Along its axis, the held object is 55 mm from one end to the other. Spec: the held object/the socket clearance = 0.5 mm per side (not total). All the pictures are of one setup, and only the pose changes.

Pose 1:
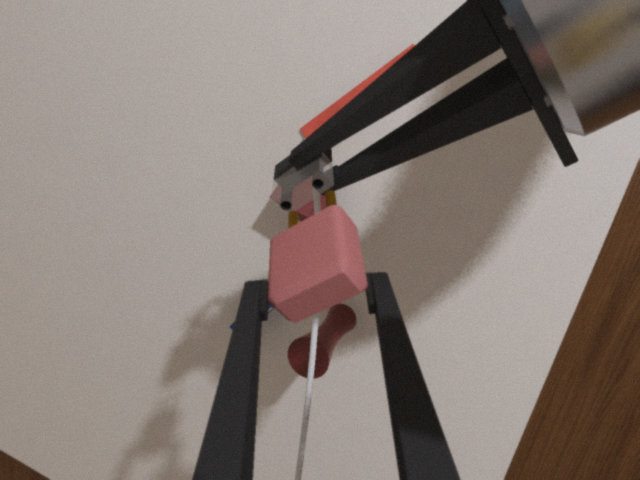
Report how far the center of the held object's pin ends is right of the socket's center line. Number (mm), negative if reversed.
4
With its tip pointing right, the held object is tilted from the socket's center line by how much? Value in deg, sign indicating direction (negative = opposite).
-2
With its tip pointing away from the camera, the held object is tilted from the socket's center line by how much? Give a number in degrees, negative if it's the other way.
-1
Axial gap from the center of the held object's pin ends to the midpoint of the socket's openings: 13 mm

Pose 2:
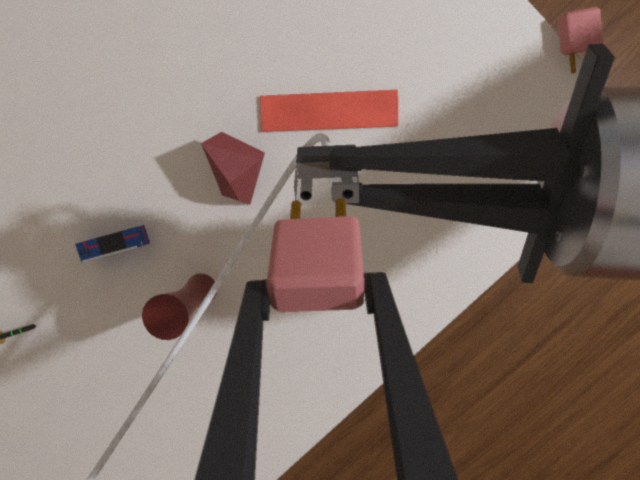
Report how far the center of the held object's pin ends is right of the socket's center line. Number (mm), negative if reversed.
-4
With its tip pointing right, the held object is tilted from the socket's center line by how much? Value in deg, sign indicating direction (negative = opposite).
0
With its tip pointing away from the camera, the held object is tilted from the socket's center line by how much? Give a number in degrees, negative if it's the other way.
0
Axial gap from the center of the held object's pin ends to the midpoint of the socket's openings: 12 mm

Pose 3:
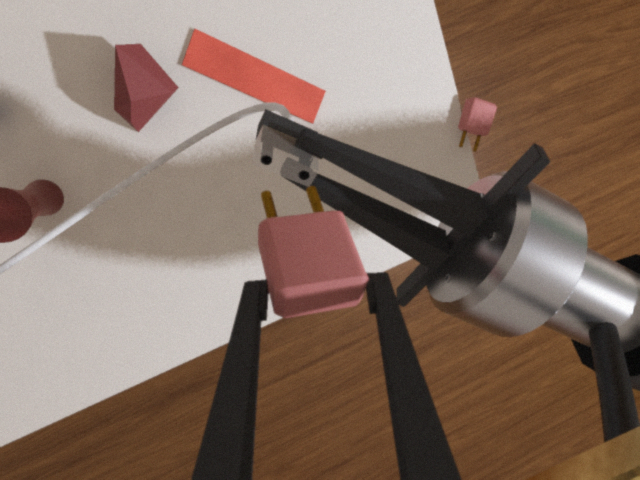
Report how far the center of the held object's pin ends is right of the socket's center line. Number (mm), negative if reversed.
2
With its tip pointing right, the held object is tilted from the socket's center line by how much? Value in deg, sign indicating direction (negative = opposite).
-15
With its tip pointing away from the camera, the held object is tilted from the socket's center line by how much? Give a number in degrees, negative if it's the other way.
-7
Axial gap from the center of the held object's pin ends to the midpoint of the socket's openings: 25 mm

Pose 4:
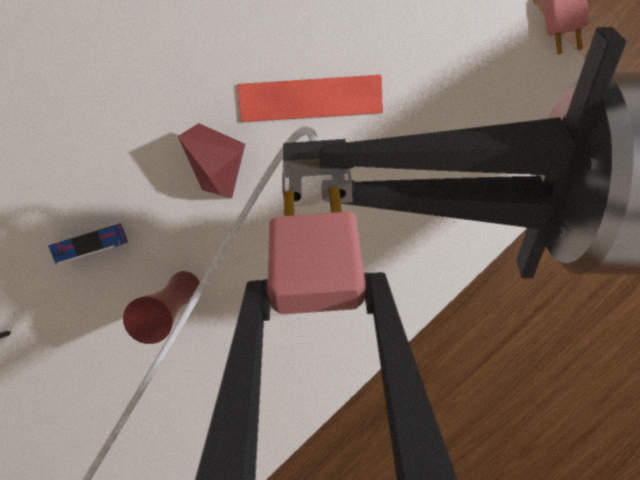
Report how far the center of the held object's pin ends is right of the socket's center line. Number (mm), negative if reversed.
-3
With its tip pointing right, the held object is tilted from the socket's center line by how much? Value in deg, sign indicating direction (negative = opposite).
0
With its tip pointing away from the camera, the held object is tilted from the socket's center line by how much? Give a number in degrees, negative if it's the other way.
-6
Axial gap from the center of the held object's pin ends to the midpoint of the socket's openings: 0 mm

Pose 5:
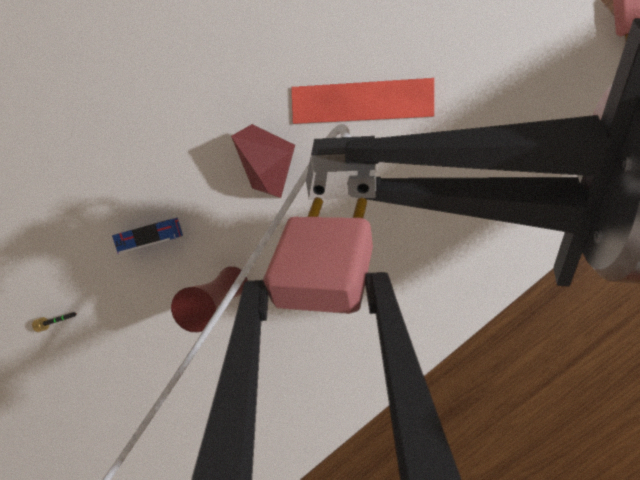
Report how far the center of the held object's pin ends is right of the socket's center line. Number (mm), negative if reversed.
0
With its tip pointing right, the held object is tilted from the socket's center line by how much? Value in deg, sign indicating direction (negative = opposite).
7
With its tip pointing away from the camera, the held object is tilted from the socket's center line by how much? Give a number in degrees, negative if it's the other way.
-2
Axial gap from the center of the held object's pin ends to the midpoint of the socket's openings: 5 mm

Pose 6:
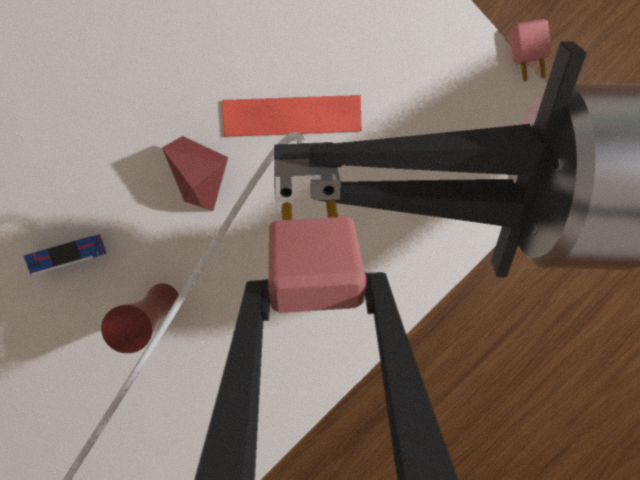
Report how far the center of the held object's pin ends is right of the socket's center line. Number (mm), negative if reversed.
0
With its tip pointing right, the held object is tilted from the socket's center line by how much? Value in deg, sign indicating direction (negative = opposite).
0
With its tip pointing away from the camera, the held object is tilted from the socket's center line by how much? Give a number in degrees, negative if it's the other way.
0
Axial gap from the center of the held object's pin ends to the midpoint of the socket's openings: 10 mm

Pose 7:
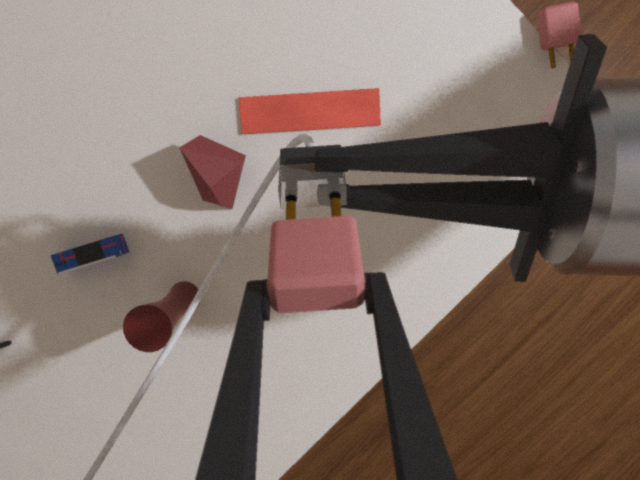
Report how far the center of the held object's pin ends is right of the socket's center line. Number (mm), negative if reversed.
0
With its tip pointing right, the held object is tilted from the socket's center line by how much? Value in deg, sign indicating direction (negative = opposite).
0
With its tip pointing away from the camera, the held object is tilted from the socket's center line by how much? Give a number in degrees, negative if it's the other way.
0
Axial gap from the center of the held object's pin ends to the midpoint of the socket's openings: 3 mm

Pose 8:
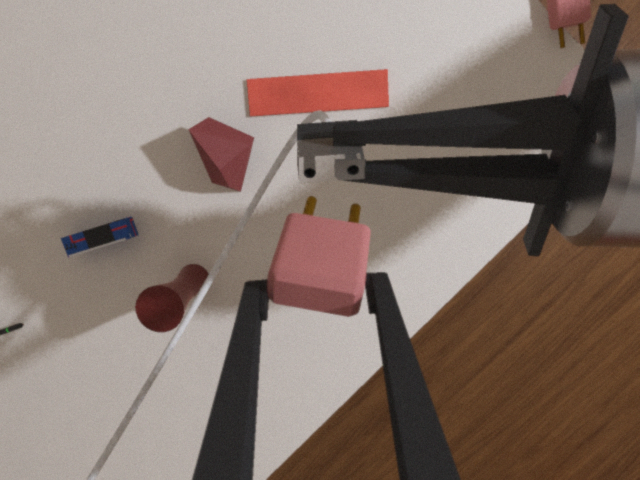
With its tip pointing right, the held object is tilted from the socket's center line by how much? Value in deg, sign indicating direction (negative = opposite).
11
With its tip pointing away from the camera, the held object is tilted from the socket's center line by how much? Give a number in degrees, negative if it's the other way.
2
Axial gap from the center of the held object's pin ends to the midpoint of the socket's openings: 13 mm
